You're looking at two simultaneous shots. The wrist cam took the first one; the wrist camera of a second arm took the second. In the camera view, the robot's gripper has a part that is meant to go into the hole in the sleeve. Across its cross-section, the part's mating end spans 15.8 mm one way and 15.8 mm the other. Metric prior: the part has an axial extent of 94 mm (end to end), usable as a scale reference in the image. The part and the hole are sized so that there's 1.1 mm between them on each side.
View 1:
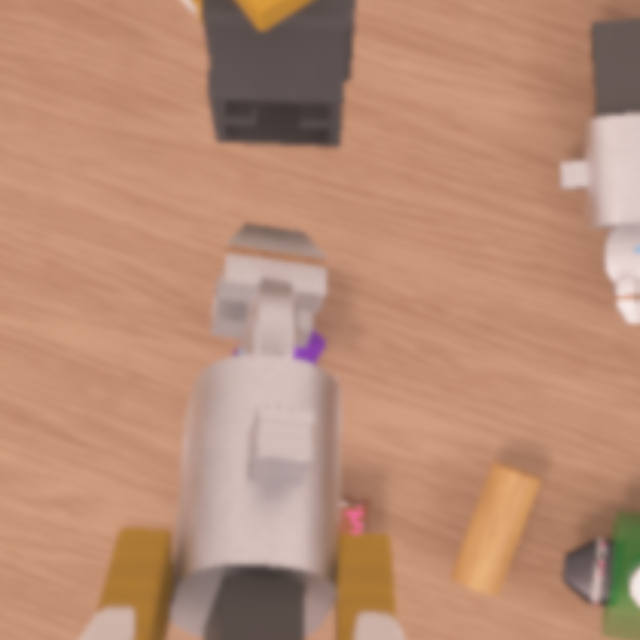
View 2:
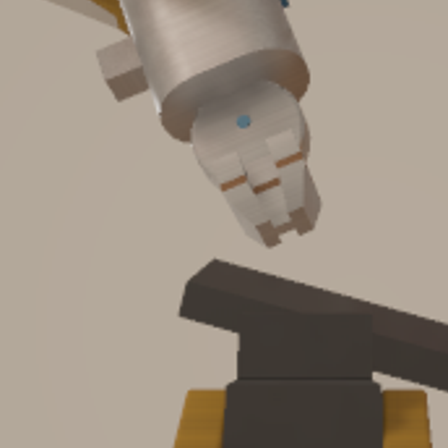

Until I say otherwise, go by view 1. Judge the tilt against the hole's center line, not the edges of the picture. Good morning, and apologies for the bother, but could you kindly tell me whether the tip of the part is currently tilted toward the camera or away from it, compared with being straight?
Away

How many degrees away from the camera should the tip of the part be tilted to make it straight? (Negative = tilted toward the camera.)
-19°

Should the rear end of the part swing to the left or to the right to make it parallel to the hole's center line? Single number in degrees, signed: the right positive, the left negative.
0

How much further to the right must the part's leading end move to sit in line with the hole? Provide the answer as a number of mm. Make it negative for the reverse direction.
0

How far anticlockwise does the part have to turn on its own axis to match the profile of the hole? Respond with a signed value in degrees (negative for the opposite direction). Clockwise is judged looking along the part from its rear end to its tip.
11

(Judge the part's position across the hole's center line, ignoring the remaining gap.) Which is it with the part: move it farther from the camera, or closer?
Move it farther from the camera, 5 mm.

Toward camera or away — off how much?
5 mm toward the camera.

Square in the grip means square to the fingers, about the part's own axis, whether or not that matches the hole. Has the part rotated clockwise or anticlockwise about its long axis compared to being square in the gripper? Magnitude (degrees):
Clockwise, 11 deg

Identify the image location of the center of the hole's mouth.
(277, 122)

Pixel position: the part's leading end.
(270, 243)

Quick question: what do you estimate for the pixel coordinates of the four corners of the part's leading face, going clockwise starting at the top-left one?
(246, 222), (303, 231), (292, 263), (237, 255)

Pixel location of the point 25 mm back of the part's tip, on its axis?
(263, 374)

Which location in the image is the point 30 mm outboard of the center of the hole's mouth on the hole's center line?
(270, 294)

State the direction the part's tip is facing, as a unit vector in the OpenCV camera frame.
[0.00, -0.87, 0.49]

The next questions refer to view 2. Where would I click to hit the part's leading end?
(284, 228)

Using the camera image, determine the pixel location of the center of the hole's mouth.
(308, 341)

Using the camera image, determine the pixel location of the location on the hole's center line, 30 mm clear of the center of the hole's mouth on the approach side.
(310, 195)

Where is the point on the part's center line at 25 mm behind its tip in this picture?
(244, 121)

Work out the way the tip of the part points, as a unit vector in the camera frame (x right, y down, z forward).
[0.33, 0.84, -0.42]

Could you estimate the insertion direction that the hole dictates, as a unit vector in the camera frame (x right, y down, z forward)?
[0.00, 0.90, -0.44]

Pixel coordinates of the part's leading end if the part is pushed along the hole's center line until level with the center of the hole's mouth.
(281, 340)

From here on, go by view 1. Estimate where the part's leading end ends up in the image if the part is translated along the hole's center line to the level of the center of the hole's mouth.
(274, 112)
